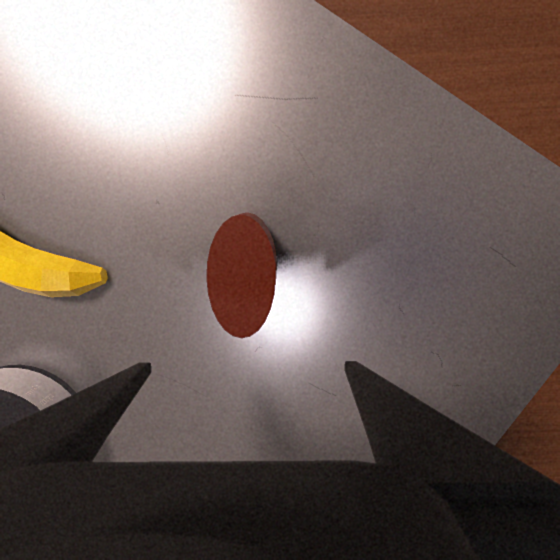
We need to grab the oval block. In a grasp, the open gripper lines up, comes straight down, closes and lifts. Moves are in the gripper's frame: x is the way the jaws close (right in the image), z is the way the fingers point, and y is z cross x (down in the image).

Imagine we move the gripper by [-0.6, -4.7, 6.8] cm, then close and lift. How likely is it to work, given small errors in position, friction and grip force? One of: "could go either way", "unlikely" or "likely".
could go either way
